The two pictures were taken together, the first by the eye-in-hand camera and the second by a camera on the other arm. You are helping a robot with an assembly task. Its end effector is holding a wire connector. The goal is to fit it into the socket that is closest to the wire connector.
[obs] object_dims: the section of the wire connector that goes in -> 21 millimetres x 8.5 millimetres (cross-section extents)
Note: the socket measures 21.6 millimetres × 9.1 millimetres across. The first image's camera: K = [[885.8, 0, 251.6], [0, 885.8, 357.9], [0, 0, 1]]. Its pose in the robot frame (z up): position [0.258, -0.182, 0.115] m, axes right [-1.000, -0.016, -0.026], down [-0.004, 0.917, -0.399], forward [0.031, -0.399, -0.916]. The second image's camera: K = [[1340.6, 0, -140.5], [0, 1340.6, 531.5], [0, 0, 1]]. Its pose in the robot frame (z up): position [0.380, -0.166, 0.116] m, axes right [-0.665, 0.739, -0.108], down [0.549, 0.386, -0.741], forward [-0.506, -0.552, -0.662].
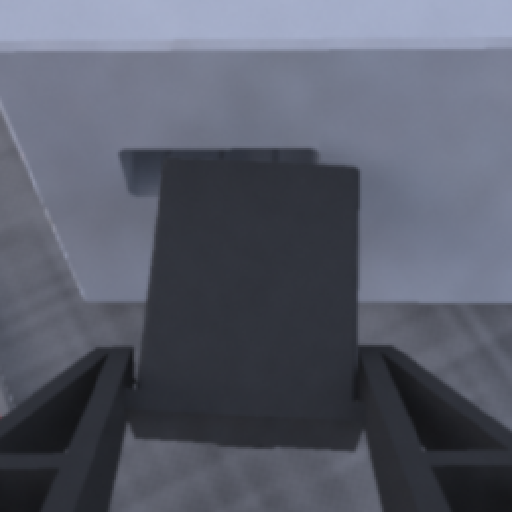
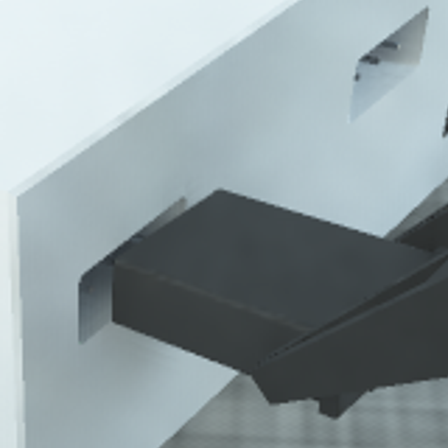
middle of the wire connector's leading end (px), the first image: (260, 183)
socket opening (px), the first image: (220, 173)
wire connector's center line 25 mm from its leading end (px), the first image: (247, 395)
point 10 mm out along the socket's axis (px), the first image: (218, 252)
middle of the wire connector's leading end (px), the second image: (165, 253)
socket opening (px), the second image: (133, 269)
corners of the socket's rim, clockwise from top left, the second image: (78, 277), (186, 193), (182, 262), (78, 347)
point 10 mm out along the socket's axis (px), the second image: (210, 294)
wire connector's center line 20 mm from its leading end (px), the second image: (322, 307)
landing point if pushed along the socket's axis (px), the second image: (154, 250)
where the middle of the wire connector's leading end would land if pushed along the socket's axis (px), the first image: (261, 172)

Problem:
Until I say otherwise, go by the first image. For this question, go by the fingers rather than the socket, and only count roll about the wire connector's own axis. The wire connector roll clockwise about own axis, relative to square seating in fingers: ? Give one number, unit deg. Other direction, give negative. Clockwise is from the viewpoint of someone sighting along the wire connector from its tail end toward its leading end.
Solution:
0

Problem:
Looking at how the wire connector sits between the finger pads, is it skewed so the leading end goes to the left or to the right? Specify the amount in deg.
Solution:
right, 4°

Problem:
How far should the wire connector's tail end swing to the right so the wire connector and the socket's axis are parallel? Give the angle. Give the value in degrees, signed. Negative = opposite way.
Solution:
+2

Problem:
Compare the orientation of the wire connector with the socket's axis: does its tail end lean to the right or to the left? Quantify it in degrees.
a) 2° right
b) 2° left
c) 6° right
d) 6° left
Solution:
b

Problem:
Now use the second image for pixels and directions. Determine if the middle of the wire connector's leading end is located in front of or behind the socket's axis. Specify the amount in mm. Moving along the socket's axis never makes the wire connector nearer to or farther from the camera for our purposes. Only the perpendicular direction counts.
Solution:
behind, 3.5 mm
